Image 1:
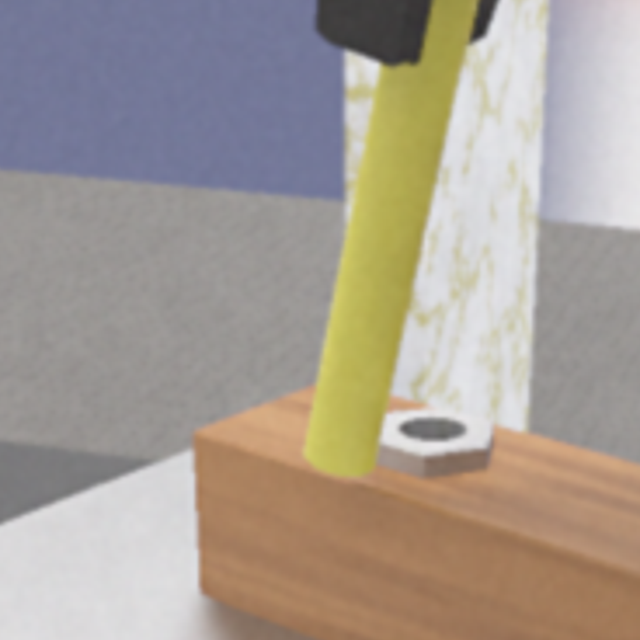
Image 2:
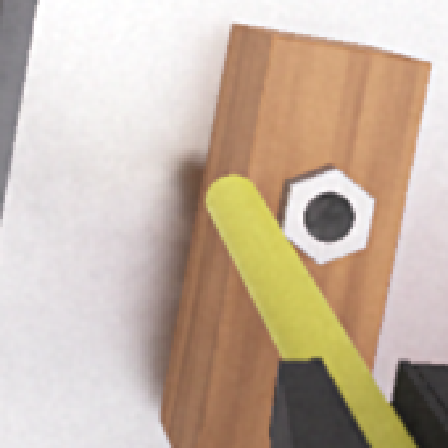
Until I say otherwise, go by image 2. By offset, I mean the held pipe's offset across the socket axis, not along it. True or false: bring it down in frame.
True
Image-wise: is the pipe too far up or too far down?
Too far up
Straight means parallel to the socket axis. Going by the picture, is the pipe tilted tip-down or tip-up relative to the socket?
tip-up
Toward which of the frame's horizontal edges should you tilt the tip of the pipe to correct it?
Toward the bottom edge
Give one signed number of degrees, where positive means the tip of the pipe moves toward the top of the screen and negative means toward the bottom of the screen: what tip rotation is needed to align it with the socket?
-13
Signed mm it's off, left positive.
19.5 mm
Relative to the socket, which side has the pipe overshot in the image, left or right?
Left
